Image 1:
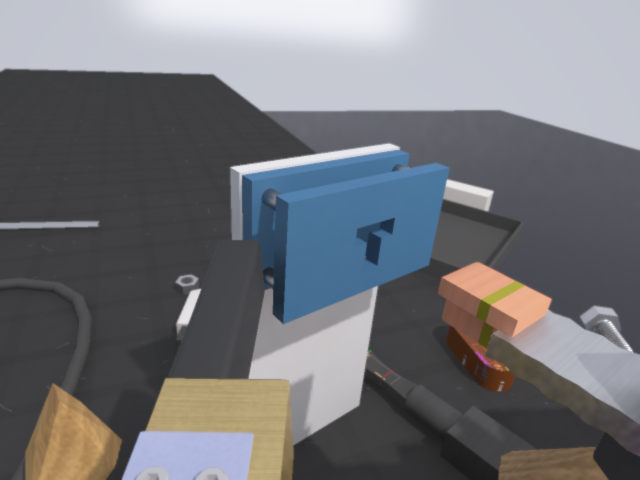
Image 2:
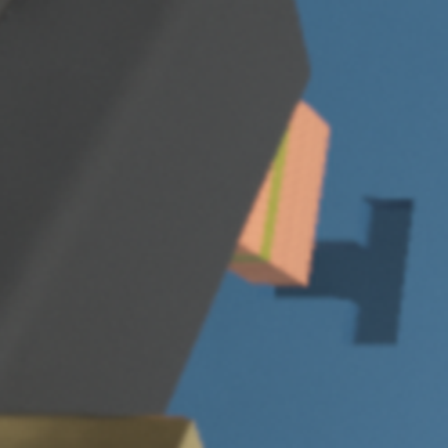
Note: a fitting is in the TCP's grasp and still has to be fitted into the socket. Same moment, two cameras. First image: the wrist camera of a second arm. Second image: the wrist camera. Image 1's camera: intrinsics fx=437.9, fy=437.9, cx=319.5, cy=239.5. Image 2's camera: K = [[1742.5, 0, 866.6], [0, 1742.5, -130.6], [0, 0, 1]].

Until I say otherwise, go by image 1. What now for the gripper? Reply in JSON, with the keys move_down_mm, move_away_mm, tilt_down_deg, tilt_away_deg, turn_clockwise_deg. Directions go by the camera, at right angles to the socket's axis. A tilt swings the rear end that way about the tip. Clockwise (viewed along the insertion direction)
{"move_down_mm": 0.0, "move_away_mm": 0.0, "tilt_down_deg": 0, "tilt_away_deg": 0, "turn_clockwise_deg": 0}
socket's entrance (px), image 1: (373, 246)
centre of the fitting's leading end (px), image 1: (453, 292)
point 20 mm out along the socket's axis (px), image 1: (424, 276)
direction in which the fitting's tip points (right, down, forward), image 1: [-0.61, -0.40, 0.68]
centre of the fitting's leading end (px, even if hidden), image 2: (241, 205)
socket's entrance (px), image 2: (332, 269)
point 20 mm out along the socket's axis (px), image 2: (274, 228)
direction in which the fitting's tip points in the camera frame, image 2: [0.01, 0.41, 0.91]
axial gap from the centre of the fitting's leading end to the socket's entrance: 29.5 mm
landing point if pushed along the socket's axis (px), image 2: (332, 269)
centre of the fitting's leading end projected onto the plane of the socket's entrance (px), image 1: (373, 246)
